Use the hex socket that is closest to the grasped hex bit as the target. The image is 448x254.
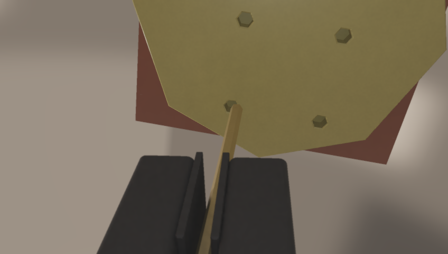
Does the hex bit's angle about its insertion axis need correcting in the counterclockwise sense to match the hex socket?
No.
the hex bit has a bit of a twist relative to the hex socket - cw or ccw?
ccw
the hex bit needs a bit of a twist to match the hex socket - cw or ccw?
cw
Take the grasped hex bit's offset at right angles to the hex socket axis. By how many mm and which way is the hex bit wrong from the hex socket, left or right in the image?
1.7 mm right
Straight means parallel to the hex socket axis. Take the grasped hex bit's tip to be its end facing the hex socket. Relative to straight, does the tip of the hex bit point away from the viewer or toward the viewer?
toward
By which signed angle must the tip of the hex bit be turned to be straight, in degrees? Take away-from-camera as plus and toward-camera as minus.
+8°
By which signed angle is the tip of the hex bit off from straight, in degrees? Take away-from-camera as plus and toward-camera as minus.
-8°
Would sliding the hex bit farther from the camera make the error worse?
No
